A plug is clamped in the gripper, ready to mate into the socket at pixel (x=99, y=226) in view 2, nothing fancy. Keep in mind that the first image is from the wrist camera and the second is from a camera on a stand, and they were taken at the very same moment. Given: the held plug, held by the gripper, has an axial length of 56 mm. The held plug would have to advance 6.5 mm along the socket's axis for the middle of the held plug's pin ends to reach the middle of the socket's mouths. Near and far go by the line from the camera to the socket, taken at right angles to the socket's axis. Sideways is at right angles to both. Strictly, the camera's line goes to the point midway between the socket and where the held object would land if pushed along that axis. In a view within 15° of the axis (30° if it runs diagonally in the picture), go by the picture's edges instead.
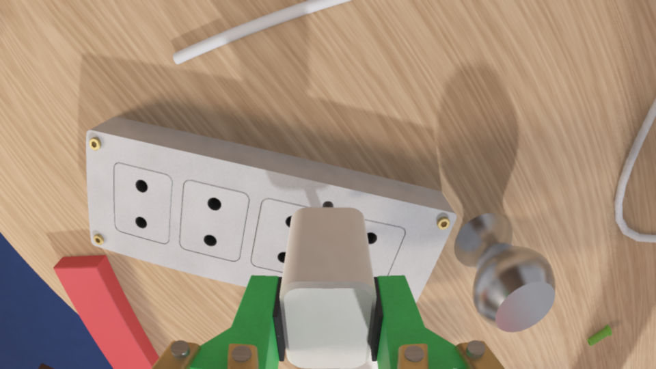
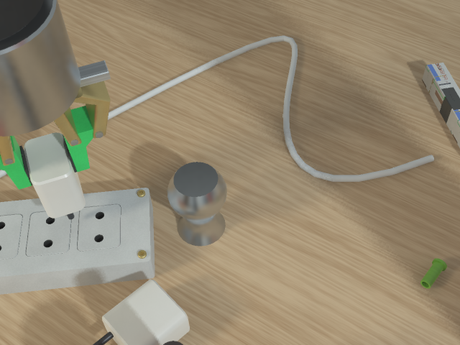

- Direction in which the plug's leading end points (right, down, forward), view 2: [0.02, 0.59, 0.81]
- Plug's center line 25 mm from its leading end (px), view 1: (328, 264)
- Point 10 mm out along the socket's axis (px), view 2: (96, 218)
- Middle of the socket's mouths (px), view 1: (363, 255)

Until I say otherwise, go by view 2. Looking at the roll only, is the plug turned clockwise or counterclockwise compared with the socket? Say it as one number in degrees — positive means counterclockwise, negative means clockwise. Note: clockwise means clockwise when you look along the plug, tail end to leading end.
14

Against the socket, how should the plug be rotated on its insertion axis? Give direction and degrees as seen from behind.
Clockwise 14°
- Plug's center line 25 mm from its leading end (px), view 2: (59, 185)
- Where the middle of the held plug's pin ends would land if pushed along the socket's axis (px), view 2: (70, 211)

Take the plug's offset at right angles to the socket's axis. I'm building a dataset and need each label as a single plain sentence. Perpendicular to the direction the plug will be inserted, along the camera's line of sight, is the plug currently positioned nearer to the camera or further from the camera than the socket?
It is positioned further from the camera.
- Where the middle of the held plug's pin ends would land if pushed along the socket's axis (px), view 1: (327, 217)
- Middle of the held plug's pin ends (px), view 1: (328, 225)
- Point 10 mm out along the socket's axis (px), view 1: (365, 269)
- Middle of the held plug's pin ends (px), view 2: (68, 206)

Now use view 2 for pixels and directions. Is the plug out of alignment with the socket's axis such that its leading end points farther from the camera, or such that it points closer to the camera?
Farther

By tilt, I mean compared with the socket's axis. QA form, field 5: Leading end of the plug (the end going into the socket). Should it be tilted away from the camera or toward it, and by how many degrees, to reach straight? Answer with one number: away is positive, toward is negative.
-3°

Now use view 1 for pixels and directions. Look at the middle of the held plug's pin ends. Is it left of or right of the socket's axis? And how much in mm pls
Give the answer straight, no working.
13.8 mm left

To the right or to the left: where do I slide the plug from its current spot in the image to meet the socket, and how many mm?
To the right, 13.8 mm

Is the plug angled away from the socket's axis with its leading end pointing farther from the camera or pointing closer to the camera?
Closer

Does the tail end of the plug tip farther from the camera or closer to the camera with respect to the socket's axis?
Farther
